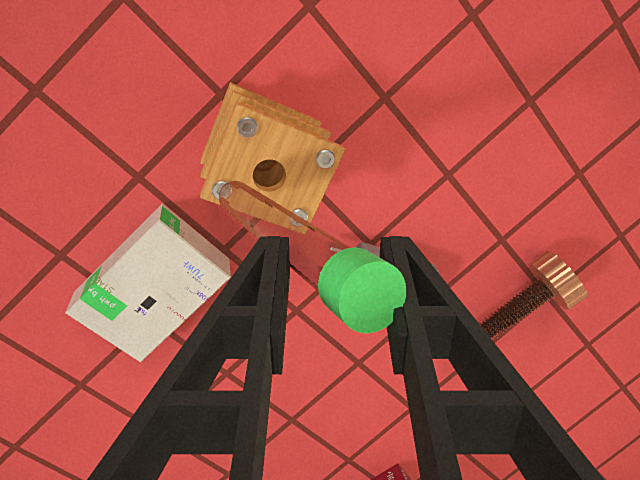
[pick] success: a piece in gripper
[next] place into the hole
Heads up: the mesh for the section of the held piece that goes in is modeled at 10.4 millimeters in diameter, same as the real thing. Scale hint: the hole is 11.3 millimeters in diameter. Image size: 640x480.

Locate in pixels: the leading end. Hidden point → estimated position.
[234, 196]

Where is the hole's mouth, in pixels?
[269, 175]

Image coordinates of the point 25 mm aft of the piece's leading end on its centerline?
[256, 212]

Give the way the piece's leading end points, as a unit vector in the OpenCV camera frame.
[-0.38, -0.25, 0.89]

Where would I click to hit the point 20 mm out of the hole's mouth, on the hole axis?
[276, 195]

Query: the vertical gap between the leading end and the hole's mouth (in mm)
11 mm

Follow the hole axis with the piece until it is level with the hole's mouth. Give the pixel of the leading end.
[232, 185]

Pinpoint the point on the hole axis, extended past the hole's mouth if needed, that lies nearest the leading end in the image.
[273, 186]

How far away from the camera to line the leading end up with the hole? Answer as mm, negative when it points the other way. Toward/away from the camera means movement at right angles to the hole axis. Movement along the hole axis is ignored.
0

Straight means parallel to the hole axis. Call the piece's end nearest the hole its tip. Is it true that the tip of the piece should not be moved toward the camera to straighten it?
No

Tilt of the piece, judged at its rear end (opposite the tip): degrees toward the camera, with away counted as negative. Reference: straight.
6°

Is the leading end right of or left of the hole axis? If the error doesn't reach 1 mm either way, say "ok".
Left

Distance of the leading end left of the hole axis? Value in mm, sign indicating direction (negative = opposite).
13

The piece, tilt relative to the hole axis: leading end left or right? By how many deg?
Left, 13 degrees

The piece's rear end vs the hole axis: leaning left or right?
Right
